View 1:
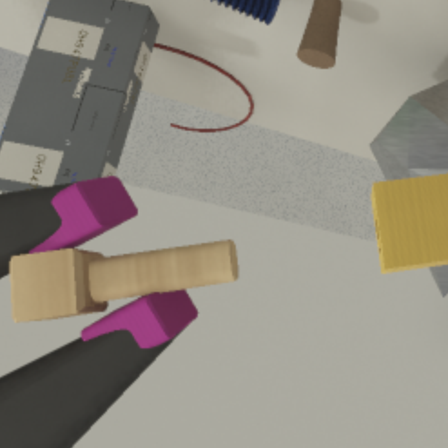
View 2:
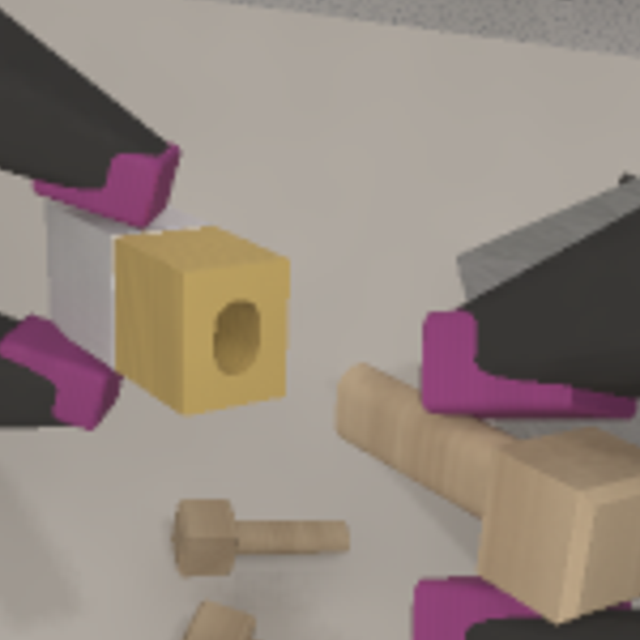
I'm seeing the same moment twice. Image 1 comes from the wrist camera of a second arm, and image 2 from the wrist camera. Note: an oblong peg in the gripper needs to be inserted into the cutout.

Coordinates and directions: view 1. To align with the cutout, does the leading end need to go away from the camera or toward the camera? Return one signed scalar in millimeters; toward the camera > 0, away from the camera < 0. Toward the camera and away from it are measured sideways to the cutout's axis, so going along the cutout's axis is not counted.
-3.8
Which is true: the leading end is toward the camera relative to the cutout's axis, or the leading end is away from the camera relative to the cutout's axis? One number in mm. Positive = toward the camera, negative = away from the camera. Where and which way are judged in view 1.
3.8
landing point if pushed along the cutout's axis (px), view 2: (211, 322)
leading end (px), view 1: (235, 259)
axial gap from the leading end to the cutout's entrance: 28.4 mm
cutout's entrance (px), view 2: (237, 338)
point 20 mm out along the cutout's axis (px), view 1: (280, 243)
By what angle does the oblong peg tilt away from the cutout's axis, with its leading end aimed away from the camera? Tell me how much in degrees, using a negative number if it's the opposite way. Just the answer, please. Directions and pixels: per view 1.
0
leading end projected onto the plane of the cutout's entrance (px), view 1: (379, 240)
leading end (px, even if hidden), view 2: (354, 401)
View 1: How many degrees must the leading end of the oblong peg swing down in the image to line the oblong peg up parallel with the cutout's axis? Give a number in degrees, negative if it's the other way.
0
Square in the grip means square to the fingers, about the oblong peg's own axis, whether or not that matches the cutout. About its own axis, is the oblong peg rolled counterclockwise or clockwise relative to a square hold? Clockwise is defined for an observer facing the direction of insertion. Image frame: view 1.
counterclockwise
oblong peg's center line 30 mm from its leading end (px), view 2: (564, 515)
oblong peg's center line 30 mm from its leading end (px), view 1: (68, 284)
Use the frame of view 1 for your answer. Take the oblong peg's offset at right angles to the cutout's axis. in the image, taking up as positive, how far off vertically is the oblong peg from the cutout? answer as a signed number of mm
-2.0 mm
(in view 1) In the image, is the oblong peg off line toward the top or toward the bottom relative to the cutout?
Toward the bottom
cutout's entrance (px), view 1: (377, 230)
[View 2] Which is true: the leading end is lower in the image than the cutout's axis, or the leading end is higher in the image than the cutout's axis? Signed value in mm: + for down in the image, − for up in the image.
-0.2
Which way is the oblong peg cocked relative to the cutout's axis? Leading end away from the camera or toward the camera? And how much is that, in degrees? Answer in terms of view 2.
0°
